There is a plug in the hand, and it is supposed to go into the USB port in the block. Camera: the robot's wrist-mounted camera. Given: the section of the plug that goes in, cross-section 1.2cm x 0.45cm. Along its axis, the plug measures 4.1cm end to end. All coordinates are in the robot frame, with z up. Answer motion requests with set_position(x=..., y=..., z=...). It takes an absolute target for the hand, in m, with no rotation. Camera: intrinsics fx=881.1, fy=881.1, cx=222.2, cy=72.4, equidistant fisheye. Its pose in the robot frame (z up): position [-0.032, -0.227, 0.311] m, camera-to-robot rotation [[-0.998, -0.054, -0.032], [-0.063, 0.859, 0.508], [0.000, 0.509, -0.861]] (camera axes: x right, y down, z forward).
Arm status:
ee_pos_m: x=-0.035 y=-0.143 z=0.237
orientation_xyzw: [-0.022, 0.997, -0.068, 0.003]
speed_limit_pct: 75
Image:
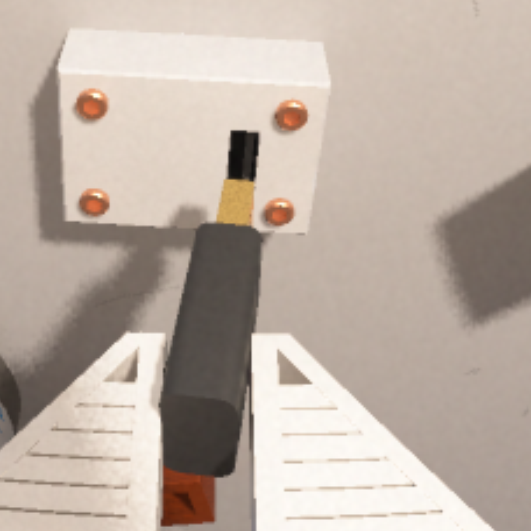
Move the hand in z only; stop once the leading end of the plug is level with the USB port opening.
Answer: set_position(x=-0.035, y=-0.143, z=0.226)
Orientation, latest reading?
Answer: [-0.022, 0.997, -0.068, 0.003]
